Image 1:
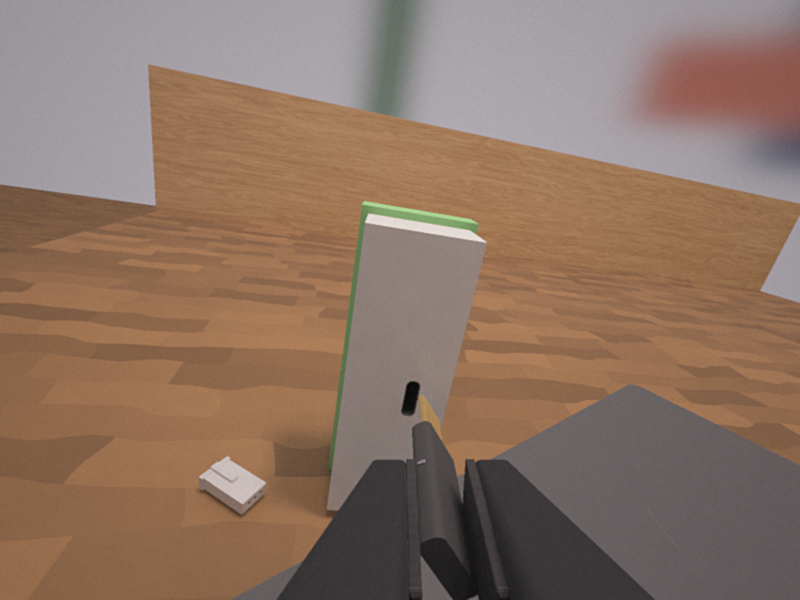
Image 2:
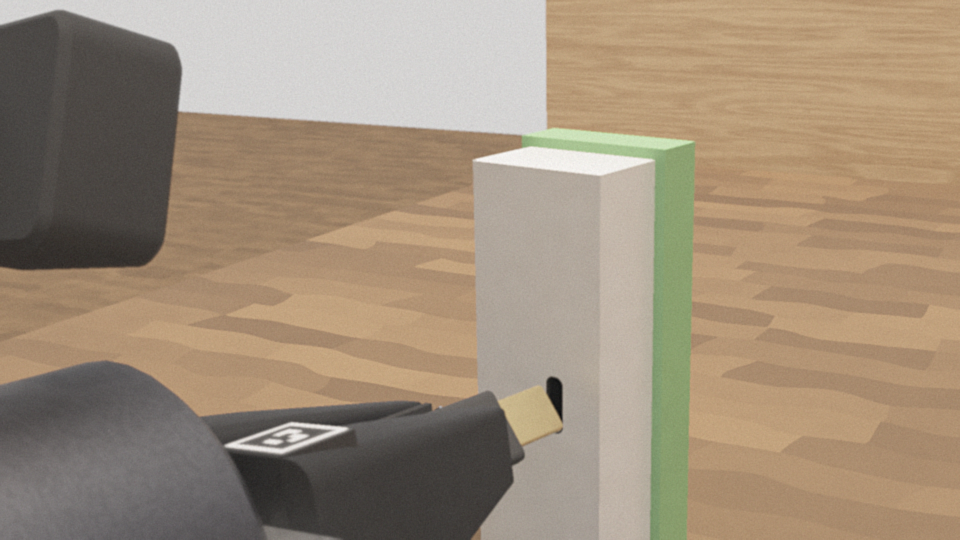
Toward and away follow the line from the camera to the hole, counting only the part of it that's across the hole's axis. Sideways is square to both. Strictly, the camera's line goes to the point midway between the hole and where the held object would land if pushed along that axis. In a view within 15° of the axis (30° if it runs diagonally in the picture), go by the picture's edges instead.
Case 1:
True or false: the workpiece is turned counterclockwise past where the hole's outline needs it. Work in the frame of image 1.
True
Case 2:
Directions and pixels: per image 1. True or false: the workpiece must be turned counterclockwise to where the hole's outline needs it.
False
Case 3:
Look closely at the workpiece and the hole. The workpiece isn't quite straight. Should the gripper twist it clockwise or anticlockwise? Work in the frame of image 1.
clockwise
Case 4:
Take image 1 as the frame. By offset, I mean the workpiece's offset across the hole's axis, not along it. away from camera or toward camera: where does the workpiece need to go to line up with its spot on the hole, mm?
away from camera, 1 mm
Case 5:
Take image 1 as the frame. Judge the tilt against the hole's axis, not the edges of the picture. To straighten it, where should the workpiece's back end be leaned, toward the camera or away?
It should be leaned away from the camera.
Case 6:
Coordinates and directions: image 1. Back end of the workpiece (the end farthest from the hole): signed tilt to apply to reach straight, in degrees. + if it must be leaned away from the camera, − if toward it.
2°
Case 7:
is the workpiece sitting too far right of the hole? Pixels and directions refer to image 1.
yes
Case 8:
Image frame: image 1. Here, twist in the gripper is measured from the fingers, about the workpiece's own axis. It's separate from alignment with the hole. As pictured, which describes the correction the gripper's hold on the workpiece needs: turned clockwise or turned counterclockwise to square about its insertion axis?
It needs to be turned clockwise.
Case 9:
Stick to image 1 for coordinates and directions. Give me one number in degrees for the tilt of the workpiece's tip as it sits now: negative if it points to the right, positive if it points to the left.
-2°
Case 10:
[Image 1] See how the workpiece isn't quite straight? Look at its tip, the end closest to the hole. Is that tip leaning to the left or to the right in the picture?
Right
